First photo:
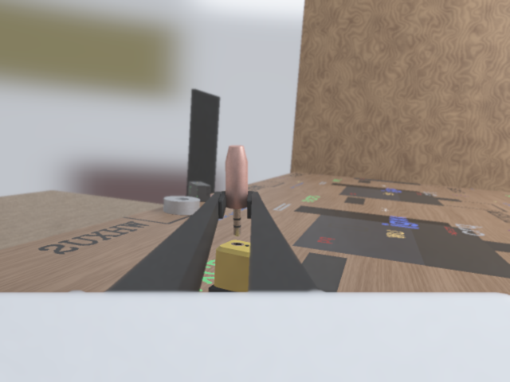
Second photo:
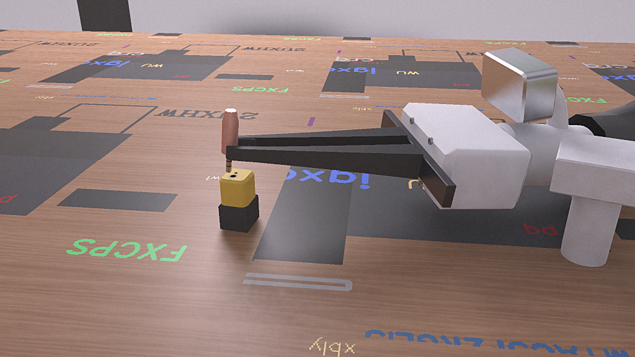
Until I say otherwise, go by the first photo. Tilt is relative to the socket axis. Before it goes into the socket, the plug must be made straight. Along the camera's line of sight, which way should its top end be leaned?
Away from the camera

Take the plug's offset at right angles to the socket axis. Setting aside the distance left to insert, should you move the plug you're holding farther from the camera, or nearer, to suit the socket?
Nearer

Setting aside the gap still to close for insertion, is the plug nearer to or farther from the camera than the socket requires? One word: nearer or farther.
farther

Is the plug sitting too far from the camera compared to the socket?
Yes

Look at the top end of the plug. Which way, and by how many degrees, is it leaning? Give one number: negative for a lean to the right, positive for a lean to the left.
+4°
